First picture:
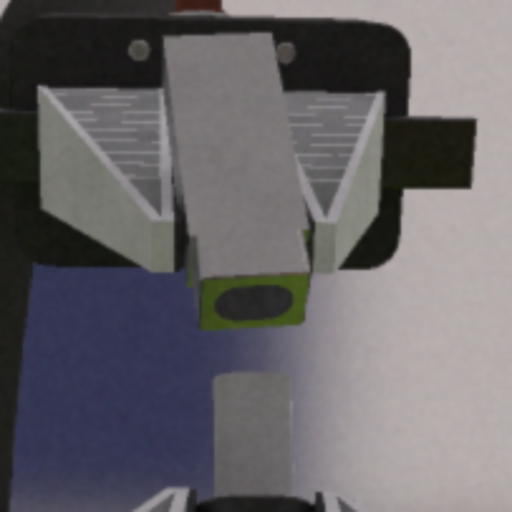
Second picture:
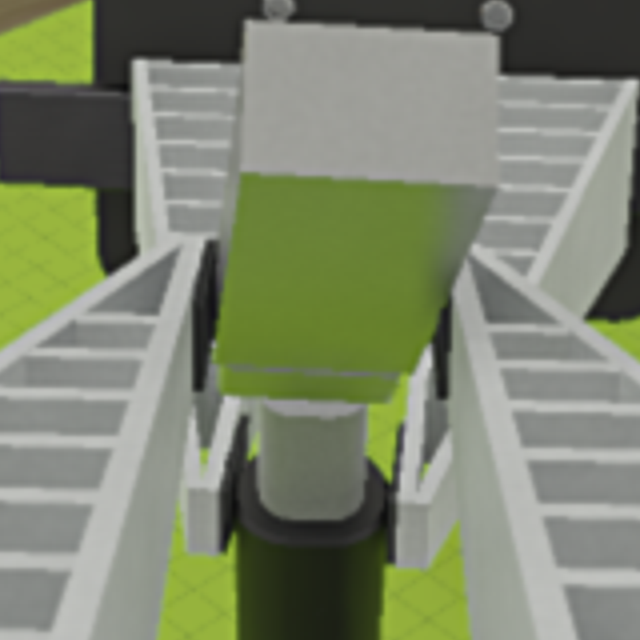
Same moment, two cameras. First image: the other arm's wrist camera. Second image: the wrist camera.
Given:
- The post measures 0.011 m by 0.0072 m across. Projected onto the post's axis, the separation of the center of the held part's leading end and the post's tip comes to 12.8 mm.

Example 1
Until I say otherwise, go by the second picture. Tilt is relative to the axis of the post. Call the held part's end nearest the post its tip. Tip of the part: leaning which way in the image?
Left
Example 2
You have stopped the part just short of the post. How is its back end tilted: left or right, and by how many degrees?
Right, 5°
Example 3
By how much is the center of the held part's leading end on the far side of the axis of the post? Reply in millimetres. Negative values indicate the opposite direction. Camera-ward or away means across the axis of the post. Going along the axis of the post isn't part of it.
-4
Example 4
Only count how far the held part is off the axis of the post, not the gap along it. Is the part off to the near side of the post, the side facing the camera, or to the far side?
near
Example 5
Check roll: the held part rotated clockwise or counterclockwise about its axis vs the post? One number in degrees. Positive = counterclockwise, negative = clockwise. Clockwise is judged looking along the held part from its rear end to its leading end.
1
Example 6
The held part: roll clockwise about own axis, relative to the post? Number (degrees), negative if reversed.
-1
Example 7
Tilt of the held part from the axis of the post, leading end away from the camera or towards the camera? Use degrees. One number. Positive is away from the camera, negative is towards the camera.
20
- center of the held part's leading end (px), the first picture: (254, 303)
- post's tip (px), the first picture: (252, 379)
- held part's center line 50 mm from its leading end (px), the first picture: (217, 68)
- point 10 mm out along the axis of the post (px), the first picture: (251, 312)
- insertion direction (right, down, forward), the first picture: [0.01, 0.98, -0.22]
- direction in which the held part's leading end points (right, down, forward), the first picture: [0.11, 0.84, -0.53]
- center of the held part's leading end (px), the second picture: (306, 338)
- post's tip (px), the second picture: (313, 387)
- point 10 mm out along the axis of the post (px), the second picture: (314, 323)
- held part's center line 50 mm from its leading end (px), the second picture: (368, 111)
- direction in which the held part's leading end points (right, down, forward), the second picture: [-0.06, 0.35, 0.93]
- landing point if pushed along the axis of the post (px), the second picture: (305, 421)
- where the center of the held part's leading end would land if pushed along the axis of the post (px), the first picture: (255, 387)
